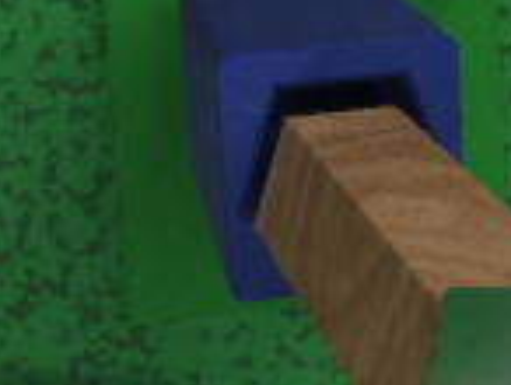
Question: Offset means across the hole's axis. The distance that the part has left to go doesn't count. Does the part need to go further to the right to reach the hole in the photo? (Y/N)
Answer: Y
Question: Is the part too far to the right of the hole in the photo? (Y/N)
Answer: N
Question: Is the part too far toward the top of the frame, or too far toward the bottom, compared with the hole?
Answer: Too far toward the bottom
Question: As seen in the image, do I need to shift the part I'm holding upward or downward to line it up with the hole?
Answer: upward
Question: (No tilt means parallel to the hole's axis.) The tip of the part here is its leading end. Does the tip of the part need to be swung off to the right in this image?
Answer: Yes.
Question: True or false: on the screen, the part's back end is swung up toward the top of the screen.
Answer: False
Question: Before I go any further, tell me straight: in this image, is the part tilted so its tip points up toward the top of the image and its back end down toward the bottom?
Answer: Yes
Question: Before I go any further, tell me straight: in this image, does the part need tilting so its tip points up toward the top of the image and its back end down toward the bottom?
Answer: No
